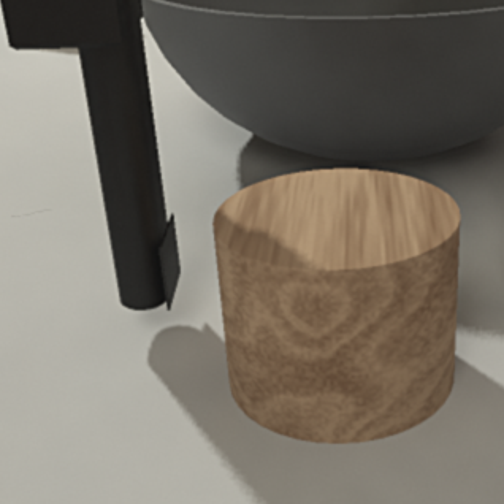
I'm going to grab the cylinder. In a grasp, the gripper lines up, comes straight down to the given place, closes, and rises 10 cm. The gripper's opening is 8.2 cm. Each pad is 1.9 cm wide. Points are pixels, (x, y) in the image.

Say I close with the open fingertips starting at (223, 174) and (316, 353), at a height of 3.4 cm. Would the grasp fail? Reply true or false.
false
